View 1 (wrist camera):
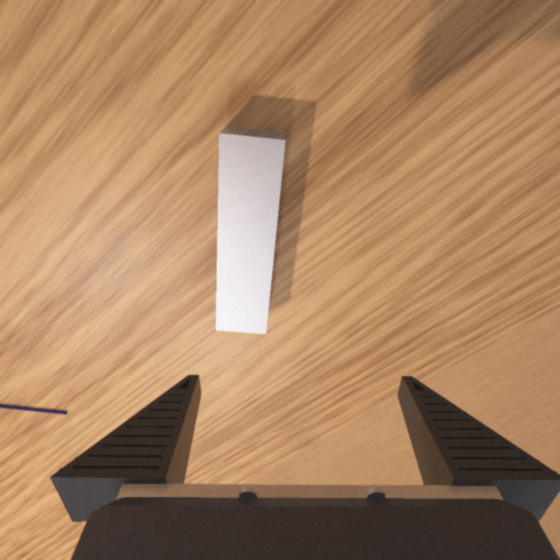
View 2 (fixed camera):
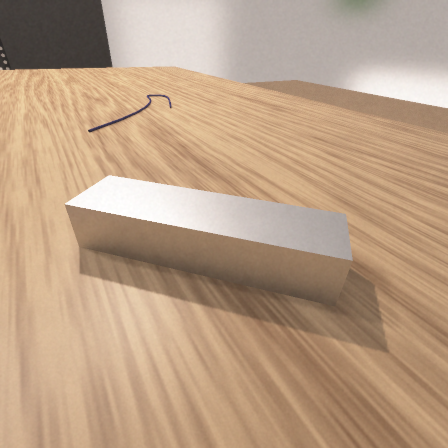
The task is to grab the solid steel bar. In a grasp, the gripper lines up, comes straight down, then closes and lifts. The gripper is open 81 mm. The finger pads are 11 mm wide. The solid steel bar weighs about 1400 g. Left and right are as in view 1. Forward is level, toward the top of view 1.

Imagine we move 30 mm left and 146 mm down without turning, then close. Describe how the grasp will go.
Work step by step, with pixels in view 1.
Open fingertips: (196, 239) and (303, 240)
Their height above the table: 10 mm
Way in: clear.
The fingers overlap it by 20 mm from their tips.
Width at the pads: 41 mm
Once gripped, the pads press on it about 5° from head-on.
Weight: about 1400 g
Center of mass: (247, 239), 3 mm horizontally from the middle of where it's gripped
The pads can hold that.
Answer: It's held firmly, and lifts cleanly.
